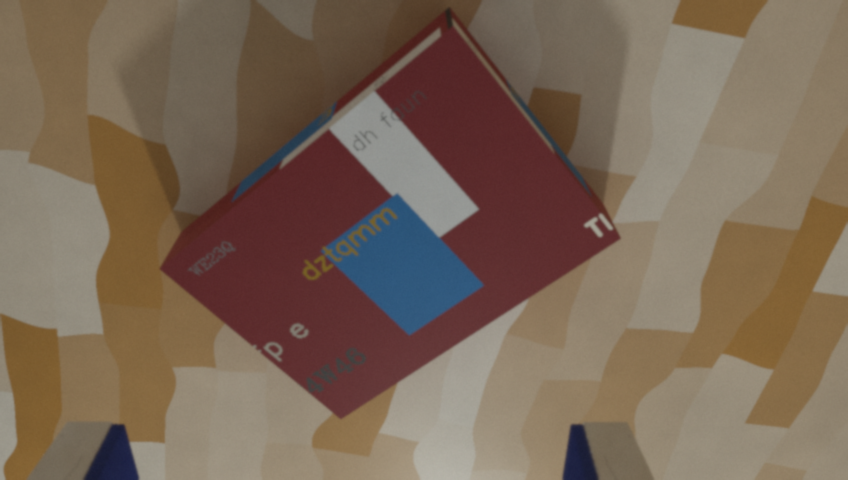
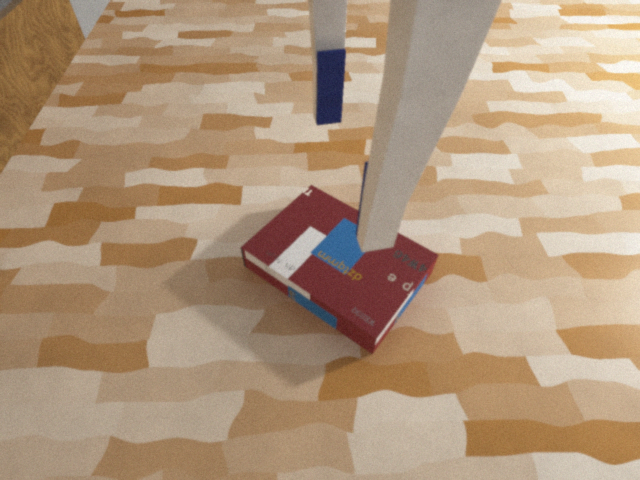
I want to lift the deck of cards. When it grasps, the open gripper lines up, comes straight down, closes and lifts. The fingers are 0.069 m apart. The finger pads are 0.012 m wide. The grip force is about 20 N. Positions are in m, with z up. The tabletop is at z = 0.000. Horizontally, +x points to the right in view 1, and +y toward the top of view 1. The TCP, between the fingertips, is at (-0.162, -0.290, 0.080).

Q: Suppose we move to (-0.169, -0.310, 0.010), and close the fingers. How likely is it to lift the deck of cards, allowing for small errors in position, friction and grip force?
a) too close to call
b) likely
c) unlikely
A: c

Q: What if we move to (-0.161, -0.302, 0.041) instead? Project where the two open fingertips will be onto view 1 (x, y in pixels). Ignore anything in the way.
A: (214, 355) and (533, 356)

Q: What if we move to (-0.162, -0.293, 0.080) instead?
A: (136, 462) and (563, 462)

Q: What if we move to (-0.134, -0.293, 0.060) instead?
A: (326, 379) and (695, 380)

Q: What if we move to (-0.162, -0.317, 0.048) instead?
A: (209, 431) and (526, 431)

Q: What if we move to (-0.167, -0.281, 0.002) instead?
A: (215, 187) and (491, 188)

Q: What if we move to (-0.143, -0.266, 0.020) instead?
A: (296, 159) and (614, 161)
